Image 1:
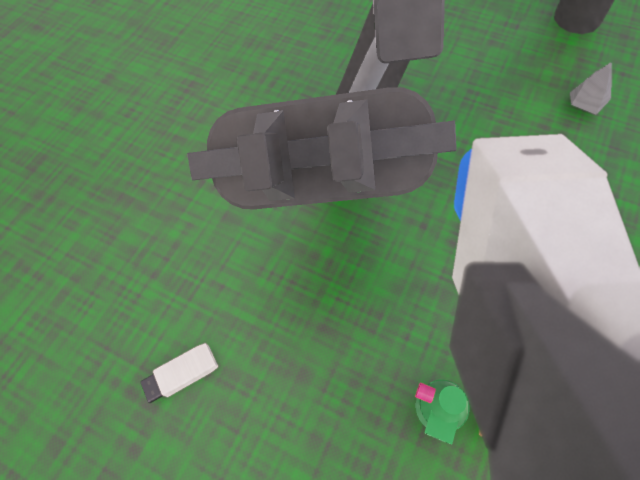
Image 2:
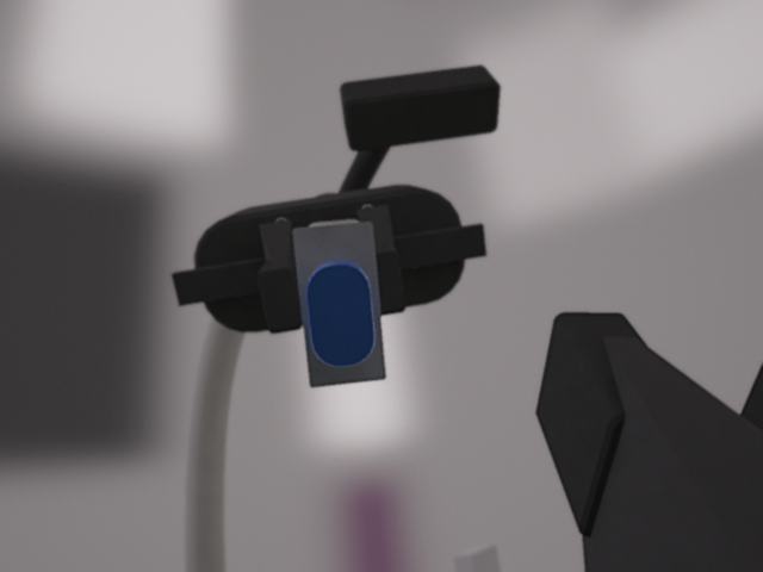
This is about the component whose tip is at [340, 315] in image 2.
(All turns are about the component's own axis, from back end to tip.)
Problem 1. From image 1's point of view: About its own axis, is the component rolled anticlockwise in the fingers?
yes
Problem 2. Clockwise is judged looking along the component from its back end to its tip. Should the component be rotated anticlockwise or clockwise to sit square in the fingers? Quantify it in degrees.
4 deg clockwise
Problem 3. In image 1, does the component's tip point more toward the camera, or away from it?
away
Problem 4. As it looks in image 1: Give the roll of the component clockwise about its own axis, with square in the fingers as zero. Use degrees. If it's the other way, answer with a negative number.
-4
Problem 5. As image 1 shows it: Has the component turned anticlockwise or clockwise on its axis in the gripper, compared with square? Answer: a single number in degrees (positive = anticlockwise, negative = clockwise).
4
